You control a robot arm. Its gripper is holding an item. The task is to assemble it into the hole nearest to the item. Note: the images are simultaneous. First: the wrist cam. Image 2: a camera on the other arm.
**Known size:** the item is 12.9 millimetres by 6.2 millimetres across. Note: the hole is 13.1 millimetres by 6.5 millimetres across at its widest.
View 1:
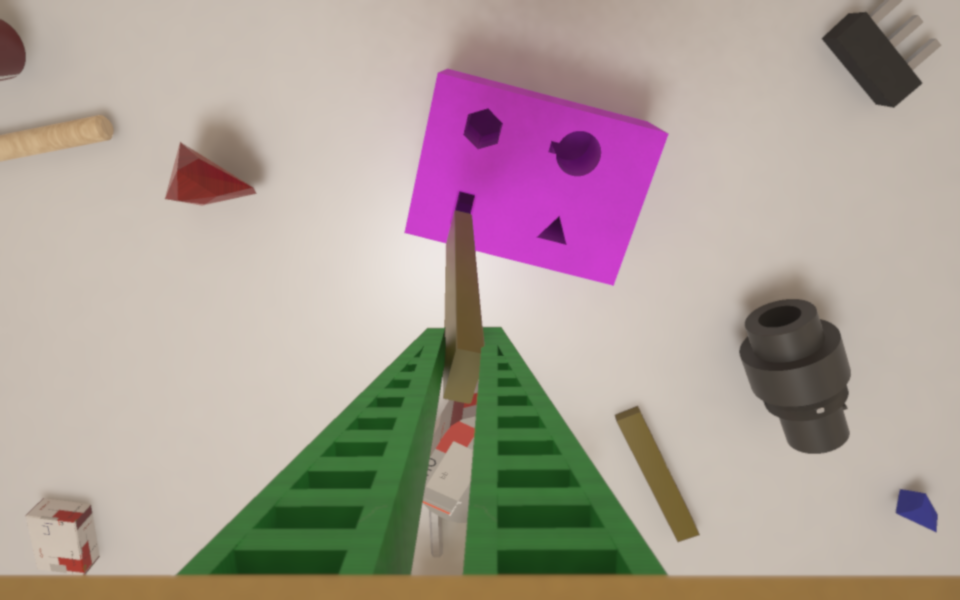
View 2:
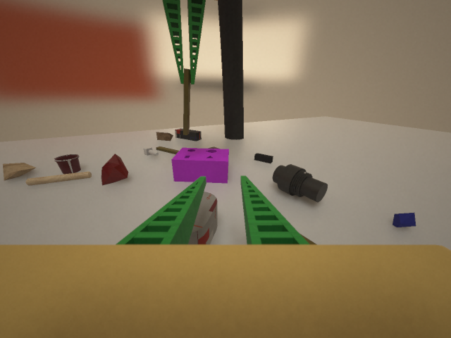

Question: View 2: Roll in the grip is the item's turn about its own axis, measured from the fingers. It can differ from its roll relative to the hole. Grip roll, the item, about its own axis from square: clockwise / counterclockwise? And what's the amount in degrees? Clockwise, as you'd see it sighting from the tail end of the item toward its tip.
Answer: Clockwise, 16°

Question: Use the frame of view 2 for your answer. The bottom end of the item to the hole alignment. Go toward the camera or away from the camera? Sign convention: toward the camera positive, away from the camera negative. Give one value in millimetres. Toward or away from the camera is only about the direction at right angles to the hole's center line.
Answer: 2

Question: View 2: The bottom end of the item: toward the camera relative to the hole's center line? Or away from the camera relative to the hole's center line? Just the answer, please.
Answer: Away

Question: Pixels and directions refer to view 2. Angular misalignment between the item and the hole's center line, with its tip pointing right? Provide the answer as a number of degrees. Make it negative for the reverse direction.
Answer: -5

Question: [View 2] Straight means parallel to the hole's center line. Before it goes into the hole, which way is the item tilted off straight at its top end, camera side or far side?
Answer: Camera side

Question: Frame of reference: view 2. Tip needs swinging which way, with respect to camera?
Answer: Toward the camera.
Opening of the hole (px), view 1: (463, 209)
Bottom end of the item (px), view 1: (458, 230)
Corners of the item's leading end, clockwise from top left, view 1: (454, 210), (472, 214), (463, 249), (445, 245)
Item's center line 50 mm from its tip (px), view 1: (461, 297)
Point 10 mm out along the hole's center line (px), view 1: (461, 216)
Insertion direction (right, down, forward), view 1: [0.06, -0.39, 0.92]
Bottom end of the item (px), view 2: (186, 133)
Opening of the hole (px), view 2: (187, 156)
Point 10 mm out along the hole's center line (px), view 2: (186, 150)
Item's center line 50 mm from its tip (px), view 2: (186, 99)
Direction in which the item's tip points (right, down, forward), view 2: [-0.12, 0.88, 0.46]
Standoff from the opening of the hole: 36 mm
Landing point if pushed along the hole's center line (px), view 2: (187, 156)
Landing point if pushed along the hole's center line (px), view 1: (466, 204)
